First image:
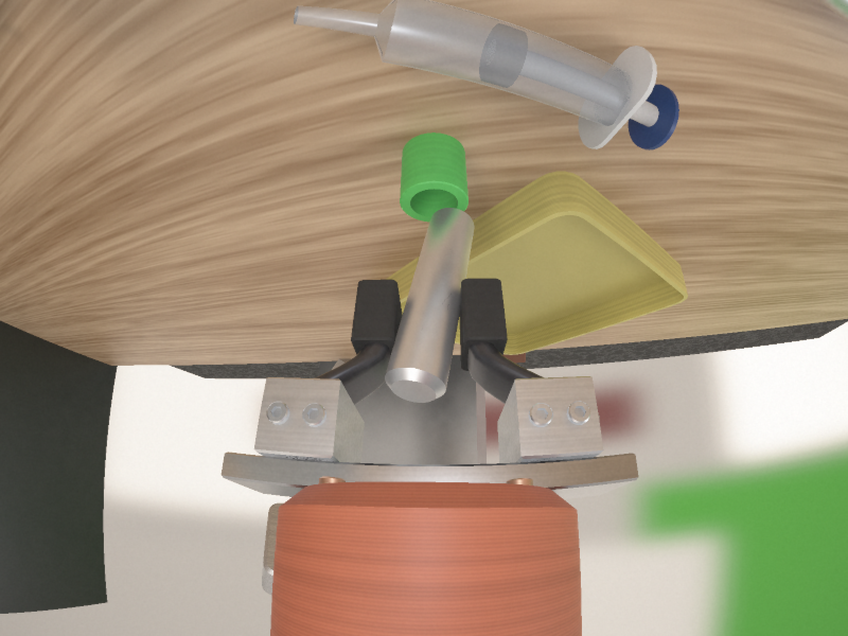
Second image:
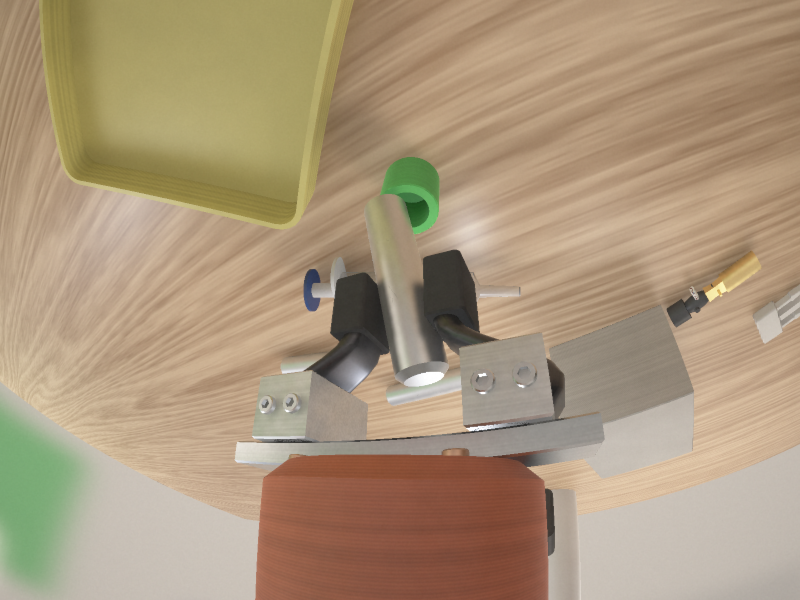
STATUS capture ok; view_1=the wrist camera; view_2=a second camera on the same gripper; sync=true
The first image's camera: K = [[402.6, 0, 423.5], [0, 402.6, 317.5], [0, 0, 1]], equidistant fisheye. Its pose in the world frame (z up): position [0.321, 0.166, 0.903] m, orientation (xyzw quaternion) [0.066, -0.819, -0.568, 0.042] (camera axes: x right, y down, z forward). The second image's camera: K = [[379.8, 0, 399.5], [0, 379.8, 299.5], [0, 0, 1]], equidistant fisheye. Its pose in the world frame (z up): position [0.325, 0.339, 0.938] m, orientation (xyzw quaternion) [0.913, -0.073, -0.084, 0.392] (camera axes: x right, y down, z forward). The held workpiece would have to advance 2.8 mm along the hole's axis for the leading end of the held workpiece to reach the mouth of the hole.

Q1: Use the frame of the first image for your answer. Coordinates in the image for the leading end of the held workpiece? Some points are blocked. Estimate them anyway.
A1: [452, 222]

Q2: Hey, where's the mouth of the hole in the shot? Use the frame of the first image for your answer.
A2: [434, 203]

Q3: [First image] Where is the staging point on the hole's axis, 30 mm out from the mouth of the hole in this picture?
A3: [434, 289]

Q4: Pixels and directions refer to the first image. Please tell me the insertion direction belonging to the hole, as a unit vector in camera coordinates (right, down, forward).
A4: [0.01, -0.94, 0.35]

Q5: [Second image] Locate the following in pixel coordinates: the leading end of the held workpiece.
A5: [384, 205]

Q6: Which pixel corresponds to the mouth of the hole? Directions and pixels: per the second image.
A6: [407, 210]

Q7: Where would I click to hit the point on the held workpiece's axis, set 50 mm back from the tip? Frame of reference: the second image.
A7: [414, 337]

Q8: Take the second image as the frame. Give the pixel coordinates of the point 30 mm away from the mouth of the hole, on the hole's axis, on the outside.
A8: [399, 267]

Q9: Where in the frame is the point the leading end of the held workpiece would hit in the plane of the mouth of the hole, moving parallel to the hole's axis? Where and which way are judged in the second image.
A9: [385, 201]

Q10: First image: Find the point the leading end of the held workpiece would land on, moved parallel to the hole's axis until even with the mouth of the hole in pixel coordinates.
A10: [452, 215]

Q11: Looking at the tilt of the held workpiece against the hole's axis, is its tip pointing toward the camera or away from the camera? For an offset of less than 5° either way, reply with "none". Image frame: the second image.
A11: Toward

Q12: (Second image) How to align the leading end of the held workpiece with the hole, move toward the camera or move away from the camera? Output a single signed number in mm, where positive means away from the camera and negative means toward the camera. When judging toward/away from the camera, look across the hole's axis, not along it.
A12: 2

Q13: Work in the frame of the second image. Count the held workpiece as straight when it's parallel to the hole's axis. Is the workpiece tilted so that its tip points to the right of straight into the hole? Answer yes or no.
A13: no

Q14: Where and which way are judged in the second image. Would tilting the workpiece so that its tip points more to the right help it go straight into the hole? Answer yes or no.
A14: yes

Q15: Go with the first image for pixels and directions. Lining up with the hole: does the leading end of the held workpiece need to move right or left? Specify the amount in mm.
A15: Left, 6 mm

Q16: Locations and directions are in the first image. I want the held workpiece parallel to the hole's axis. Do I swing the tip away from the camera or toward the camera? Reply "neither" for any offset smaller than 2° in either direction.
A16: Toward
